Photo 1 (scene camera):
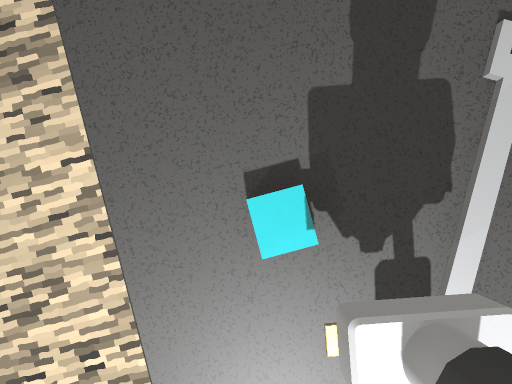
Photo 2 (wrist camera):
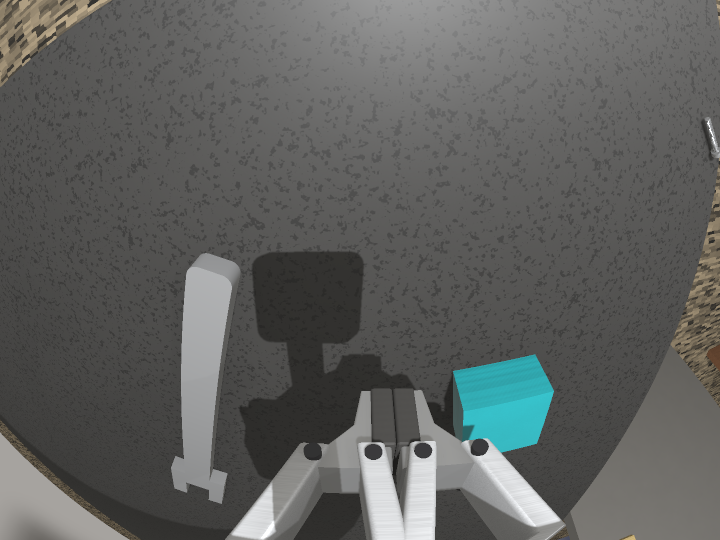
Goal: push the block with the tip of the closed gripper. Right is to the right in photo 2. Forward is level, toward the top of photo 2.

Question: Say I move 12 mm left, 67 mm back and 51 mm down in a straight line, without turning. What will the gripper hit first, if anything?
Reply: Nothing
